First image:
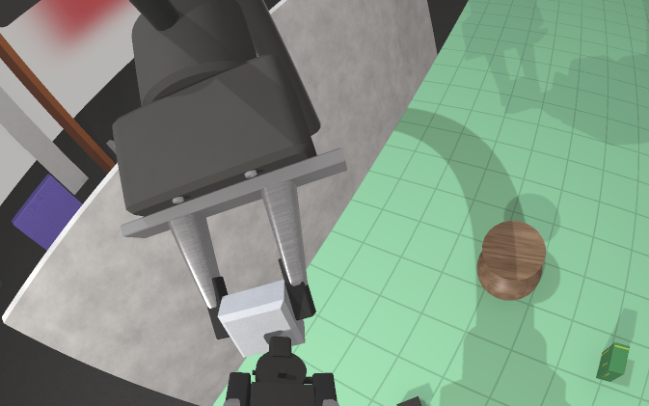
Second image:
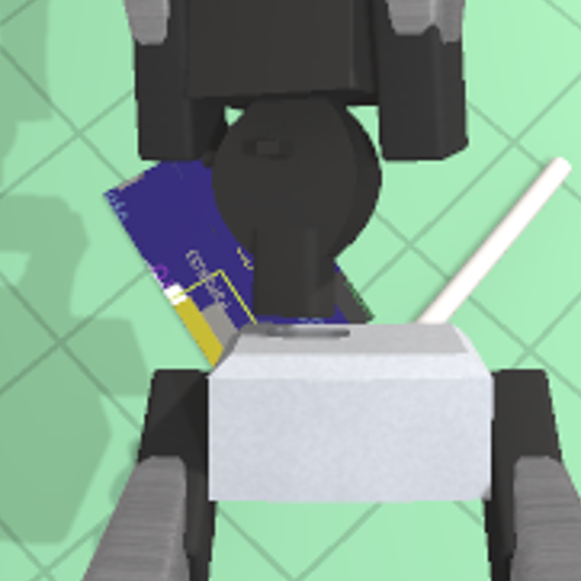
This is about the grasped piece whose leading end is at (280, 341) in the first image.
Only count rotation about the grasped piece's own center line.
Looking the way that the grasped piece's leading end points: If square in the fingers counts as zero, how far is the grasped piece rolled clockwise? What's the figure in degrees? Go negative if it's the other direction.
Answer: +6.7
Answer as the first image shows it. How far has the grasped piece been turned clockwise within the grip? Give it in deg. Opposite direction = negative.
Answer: +6.7
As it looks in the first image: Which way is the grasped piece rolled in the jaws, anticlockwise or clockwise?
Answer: Clockwise
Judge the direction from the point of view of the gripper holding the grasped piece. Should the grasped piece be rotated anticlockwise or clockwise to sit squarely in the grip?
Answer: Anticlockwise
